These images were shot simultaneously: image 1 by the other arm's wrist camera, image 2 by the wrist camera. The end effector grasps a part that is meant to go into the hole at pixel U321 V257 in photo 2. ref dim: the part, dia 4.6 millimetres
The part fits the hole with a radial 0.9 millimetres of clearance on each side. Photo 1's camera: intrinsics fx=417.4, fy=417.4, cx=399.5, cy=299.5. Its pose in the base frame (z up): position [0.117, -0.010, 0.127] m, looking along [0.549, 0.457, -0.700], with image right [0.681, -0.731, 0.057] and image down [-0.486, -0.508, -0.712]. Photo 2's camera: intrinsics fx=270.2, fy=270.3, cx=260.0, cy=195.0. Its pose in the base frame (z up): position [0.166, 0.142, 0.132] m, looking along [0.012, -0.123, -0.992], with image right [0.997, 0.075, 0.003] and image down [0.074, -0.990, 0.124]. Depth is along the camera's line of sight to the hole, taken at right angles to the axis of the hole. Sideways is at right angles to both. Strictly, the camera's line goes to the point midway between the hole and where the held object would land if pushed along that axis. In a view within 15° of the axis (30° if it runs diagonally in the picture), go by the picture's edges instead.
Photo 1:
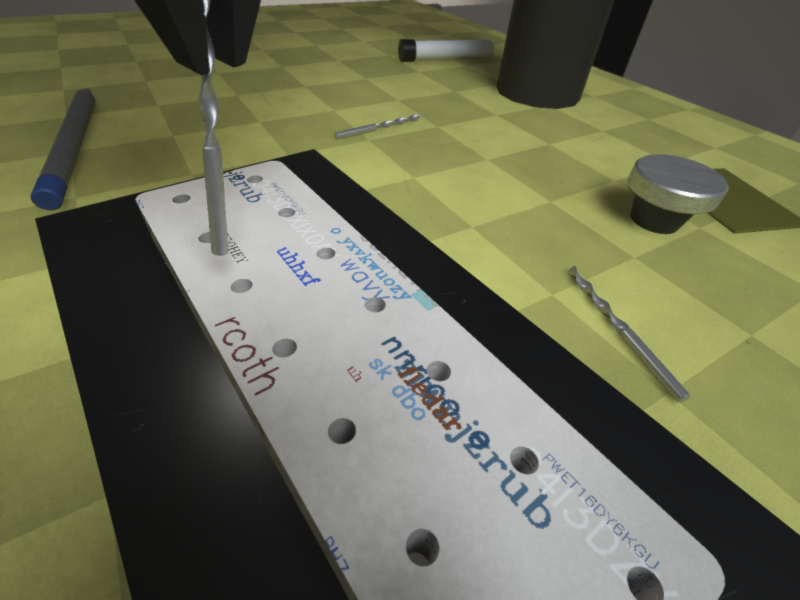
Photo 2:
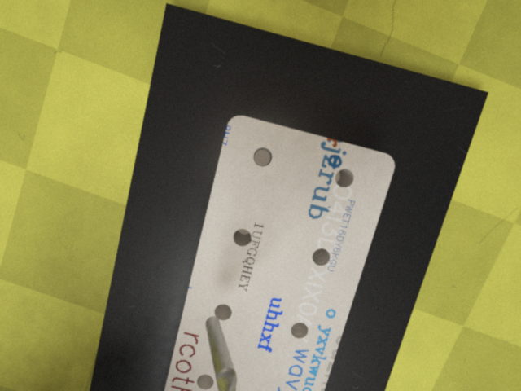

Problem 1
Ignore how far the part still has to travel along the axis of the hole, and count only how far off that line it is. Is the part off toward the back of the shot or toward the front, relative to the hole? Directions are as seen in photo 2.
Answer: Toward the back
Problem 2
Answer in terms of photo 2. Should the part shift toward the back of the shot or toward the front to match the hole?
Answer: Toward the front
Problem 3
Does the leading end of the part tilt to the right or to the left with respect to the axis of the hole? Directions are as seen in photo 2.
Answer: left
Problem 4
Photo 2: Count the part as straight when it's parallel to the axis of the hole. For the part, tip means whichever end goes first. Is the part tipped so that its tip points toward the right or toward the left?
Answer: Its tip points toward the left.
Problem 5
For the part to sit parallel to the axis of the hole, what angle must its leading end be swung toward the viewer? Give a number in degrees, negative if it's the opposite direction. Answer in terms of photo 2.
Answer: 7
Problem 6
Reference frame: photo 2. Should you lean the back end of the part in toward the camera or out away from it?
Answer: away
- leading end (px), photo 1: (220, 253)
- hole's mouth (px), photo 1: (286, 212)
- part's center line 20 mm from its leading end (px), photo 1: (214, 183)
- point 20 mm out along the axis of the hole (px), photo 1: (279, 162)
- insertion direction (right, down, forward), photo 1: [-0.06, 0.71, 0.70]
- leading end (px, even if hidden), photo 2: (212, 322)
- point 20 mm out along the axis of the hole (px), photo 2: (336, 281)
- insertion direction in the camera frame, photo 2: [0.00, -0.12, 0.99]
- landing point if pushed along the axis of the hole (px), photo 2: (217, 303)
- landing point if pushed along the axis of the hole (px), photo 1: (229, 283)
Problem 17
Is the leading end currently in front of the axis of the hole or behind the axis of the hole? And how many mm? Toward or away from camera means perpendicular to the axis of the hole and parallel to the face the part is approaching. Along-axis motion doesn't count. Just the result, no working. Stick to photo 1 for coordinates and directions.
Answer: 34.7 mm in front
